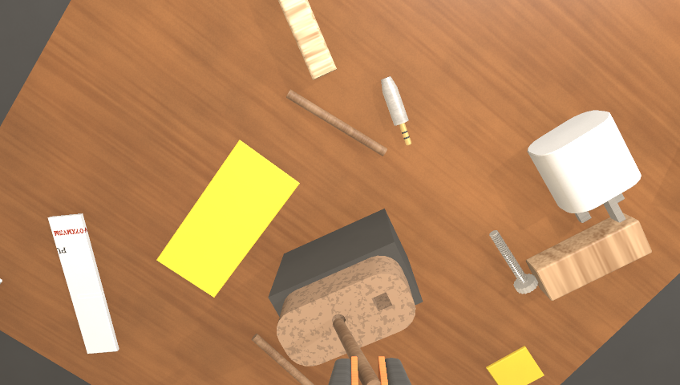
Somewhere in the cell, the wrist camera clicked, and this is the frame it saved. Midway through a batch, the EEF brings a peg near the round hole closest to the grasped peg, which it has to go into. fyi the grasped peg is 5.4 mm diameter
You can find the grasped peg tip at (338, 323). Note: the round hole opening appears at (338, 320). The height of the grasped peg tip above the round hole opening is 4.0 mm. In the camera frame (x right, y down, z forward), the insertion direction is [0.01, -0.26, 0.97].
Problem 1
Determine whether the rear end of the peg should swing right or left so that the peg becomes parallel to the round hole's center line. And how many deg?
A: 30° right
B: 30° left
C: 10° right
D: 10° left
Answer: D
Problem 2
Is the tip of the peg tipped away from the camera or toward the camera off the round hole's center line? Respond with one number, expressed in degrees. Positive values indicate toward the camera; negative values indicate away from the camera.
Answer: -15
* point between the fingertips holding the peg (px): (367, 368)
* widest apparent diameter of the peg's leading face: 12 px
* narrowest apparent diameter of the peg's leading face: 11 px
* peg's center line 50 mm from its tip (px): (362, 366)
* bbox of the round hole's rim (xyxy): [332, 314, 345, 326]
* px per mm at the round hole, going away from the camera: 1.9
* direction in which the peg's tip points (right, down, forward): [-0.18, 0.00, 0.98]
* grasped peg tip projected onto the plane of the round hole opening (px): (338, 319)
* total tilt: 18°
